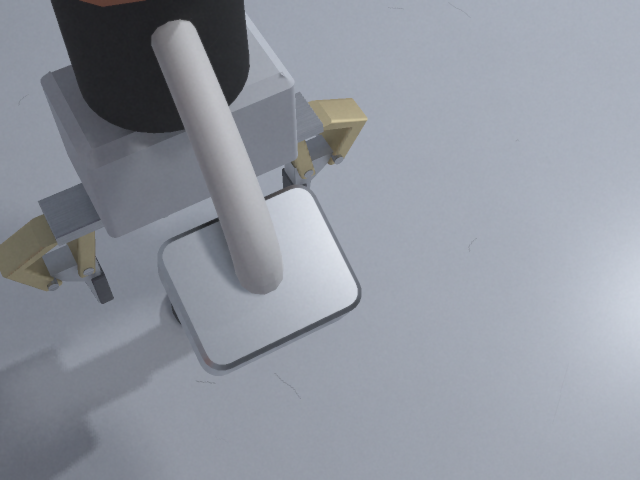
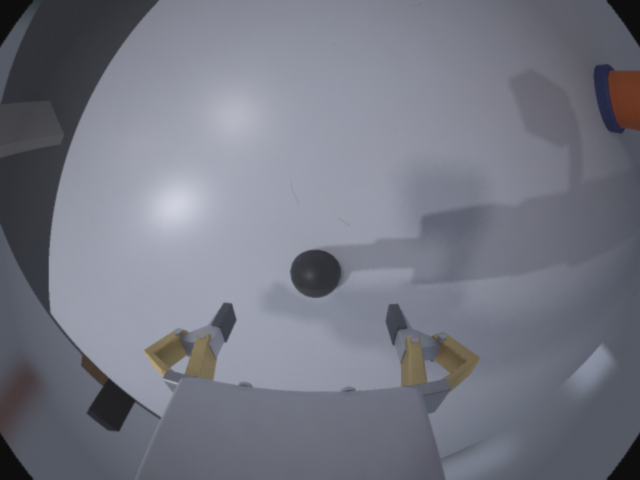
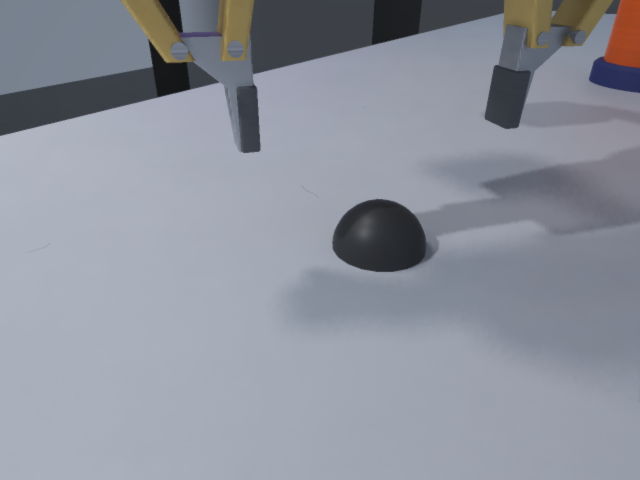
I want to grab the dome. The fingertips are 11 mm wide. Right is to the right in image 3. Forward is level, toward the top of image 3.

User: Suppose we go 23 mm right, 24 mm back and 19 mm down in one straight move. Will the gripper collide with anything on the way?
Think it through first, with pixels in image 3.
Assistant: Path of the gripper's tip: (383, 133) to (459, 212)
Height above the table: 47 mm to 28 mm
Nothing is in the way.
Answer: No
